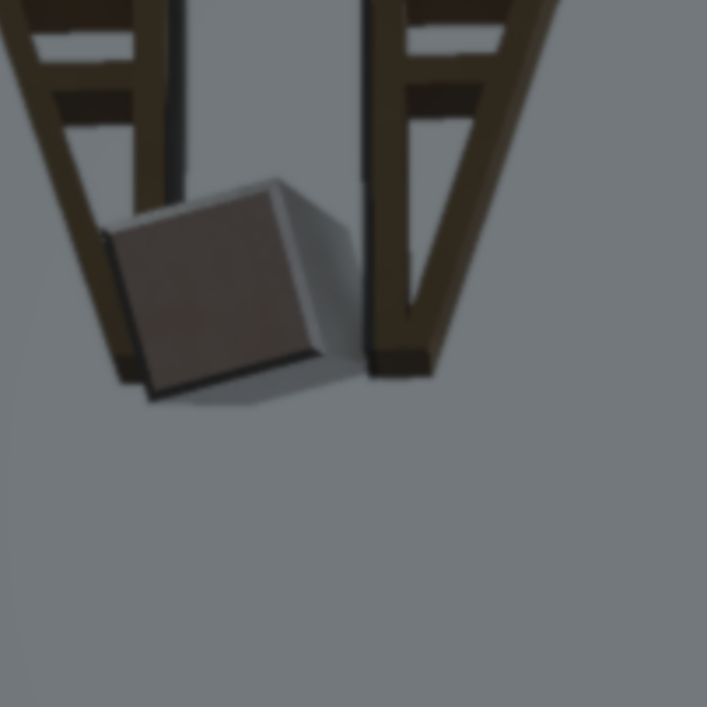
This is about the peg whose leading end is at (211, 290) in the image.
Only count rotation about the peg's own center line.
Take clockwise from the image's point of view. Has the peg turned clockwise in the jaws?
no

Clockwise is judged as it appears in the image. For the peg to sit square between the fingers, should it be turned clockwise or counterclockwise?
clockwise

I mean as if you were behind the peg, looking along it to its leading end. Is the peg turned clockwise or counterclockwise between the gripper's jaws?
clockwise
